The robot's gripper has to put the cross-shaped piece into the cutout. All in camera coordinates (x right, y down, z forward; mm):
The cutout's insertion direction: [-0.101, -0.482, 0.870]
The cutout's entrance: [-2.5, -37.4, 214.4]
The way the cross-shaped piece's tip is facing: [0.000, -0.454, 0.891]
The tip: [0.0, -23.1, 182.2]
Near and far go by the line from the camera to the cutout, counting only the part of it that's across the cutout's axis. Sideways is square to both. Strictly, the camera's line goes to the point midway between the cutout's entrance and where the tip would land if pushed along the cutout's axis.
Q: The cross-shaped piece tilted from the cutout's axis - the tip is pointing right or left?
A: right
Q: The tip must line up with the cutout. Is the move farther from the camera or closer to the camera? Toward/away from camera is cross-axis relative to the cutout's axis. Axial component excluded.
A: farther
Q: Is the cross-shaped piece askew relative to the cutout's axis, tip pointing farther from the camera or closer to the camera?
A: farther
